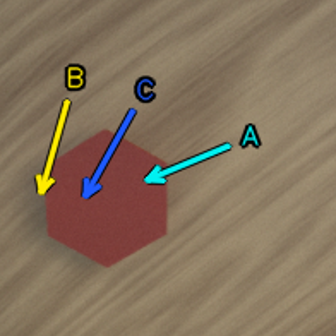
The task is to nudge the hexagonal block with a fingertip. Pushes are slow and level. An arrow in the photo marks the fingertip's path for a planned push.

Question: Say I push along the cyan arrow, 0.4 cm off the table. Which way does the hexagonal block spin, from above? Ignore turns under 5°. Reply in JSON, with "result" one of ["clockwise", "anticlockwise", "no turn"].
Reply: {"result": "no turn"}

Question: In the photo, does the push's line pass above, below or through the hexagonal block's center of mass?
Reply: Through it

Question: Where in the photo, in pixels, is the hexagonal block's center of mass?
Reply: (106, 198)

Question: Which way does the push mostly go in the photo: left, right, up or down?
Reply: left
